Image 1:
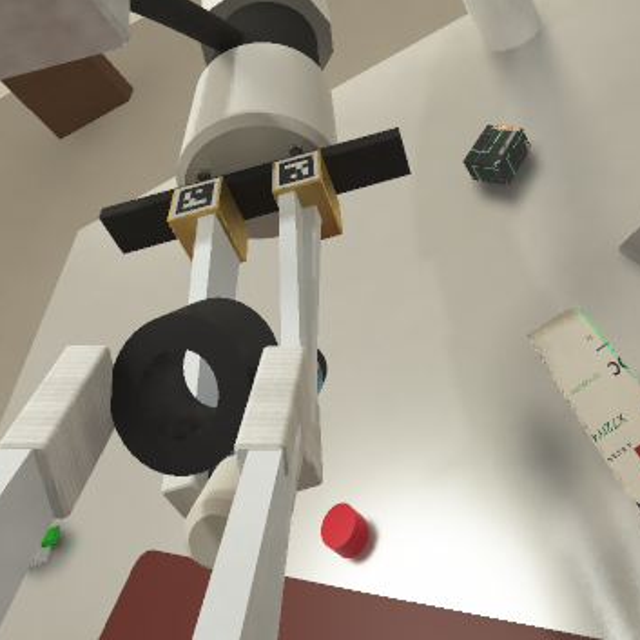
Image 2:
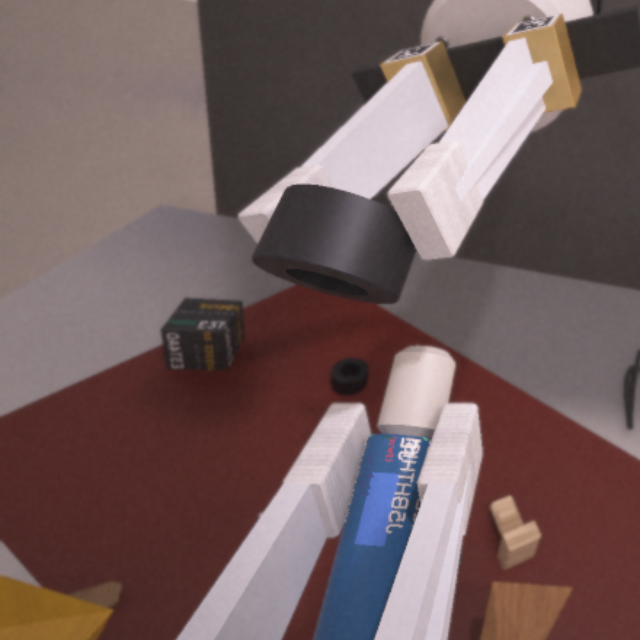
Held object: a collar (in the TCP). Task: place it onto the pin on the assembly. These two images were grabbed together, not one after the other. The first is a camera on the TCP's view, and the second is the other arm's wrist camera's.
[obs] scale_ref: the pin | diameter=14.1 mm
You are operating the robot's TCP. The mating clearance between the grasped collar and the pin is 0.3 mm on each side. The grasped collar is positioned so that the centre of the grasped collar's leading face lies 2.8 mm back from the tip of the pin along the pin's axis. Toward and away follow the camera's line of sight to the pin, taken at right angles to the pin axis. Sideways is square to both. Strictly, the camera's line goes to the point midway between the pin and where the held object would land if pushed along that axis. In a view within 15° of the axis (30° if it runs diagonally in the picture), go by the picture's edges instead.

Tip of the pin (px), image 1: (214, 540)
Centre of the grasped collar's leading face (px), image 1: (218, 367)
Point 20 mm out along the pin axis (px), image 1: (170, 628)
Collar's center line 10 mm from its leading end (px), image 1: (190, 385)
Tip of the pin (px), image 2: (427, 352)
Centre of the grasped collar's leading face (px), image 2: (328, 283)
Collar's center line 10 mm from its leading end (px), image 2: (348, 234)
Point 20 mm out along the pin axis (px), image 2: (444, 276)
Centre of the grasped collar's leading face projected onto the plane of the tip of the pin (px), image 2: (323, 296)
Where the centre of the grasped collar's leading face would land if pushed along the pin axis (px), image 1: (223, 361)
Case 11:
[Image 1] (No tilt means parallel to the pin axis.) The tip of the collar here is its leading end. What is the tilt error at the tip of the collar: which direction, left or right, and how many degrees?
Right, 10°
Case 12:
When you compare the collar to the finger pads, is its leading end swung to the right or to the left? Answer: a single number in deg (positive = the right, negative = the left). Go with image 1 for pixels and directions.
11
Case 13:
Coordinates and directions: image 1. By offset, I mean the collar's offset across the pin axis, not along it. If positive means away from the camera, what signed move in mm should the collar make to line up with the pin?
+30.2 mm
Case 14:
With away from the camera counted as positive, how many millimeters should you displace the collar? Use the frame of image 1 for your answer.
30.2 mm
